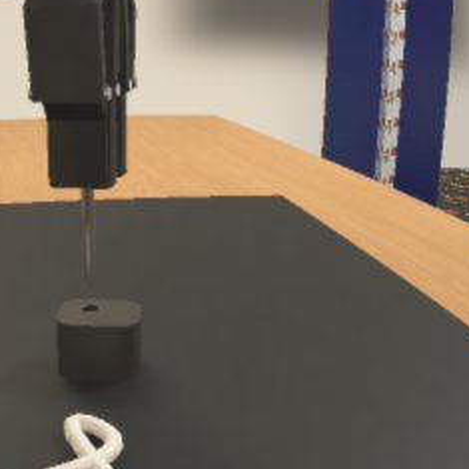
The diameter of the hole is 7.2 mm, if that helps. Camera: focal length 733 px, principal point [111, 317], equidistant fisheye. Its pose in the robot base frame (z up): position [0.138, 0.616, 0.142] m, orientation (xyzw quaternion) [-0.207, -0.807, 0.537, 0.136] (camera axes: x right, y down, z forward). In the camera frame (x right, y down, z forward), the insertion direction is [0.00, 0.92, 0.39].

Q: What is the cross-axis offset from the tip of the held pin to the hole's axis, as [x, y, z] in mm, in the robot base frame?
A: [-0.3, 0.2, 0.0]
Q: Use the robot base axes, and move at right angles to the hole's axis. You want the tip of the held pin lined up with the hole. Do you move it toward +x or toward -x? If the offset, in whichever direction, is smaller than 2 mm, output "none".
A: none
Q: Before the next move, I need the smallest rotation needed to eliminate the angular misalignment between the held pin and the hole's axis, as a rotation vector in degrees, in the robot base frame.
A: [0, 0, 0]
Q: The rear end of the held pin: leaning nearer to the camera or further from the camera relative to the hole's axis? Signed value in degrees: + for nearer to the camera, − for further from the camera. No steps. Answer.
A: 0
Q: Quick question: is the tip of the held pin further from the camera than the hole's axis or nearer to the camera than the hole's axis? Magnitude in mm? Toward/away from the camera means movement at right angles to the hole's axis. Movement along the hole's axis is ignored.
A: Unclear from this view: somewhere between 6 mm nearer and 4 mm further. A closer look or another angle would help.
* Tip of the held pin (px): [88, 287]
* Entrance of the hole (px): [89, 307]
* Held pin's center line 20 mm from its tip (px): [88, 242]
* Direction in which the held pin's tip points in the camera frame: [0.00, 0.92, 0.39]
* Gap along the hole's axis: 9 mm
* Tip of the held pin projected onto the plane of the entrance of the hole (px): [88, 307]
